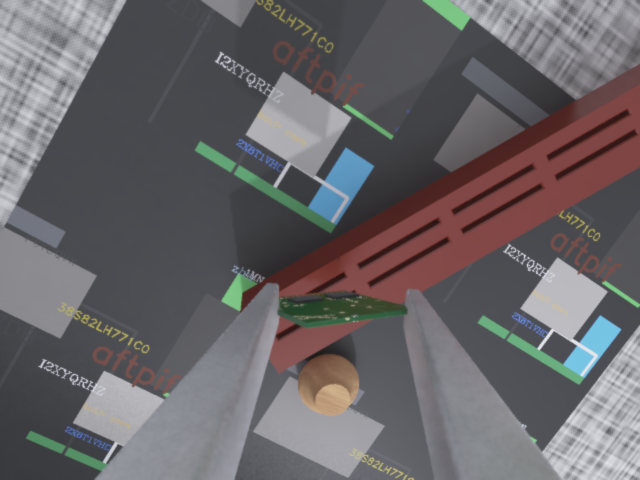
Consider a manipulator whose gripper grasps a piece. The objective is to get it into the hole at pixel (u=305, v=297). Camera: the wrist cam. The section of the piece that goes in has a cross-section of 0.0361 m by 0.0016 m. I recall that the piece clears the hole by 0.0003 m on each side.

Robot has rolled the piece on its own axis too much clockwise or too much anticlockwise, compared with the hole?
clockwise
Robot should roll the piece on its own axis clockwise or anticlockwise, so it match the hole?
anticlockwise
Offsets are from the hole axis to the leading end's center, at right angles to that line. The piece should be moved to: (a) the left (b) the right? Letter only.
b
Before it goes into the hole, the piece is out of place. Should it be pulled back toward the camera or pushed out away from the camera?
Pushed out
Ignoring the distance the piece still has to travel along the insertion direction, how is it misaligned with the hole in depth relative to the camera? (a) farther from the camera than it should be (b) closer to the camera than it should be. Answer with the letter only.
b
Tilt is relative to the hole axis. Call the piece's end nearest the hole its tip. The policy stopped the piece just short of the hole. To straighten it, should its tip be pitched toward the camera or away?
Its tip should be pitched toward the camera.
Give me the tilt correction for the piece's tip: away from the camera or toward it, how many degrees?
Toward the camera, 7°
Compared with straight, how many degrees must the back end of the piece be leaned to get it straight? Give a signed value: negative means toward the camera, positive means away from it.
+7°
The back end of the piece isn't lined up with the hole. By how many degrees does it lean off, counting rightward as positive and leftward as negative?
+21°
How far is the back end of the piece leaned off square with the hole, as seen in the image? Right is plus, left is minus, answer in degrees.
21°
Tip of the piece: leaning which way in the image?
Left
